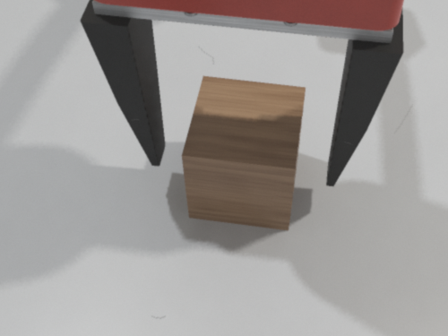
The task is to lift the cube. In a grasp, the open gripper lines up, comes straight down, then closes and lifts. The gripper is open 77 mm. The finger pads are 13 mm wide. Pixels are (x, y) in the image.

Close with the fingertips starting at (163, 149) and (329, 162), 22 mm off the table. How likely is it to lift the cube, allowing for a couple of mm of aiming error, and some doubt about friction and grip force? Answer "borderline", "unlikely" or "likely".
likely
